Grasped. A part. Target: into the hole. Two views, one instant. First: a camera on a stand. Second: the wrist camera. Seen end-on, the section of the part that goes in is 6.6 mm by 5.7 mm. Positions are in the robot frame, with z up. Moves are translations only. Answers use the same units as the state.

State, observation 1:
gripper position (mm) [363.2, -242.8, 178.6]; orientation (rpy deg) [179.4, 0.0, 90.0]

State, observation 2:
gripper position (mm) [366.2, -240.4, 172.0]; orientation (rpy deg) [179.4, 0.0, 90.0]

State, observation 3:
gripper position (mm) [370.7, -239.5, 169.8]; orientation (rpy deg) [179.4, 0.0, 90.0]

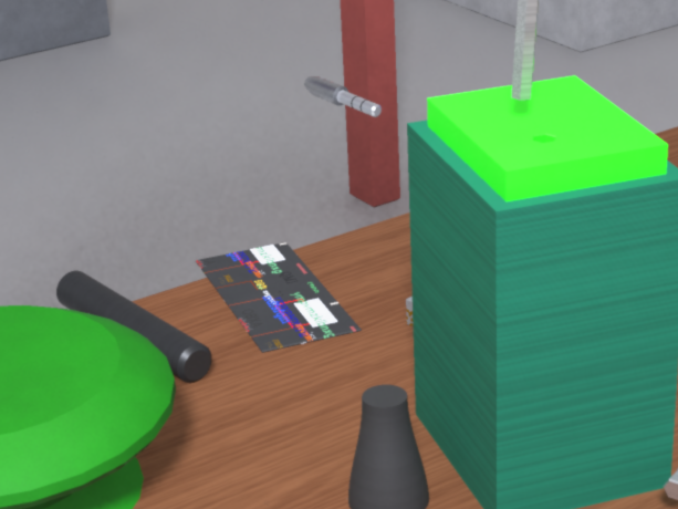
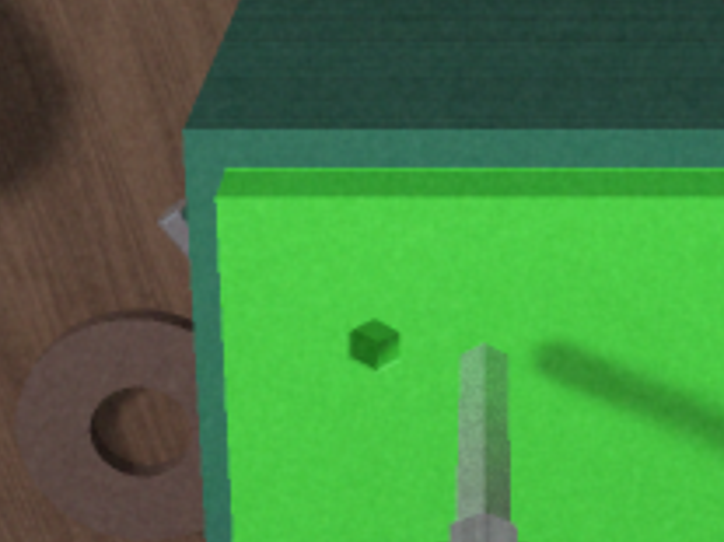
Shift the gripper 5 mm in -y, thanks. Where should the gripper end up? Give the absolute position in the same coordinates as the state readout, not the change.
[370.7, -244.5, 169.8]
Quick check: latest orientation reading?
[179.4, 0.0, 90.0]
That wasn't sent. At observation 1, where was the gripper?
[363.2, -242.8, 178.6]
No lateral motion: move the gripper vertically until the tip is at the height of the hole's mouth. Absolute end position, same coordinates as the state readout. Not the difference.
[370.7, -239.5, 161.8]
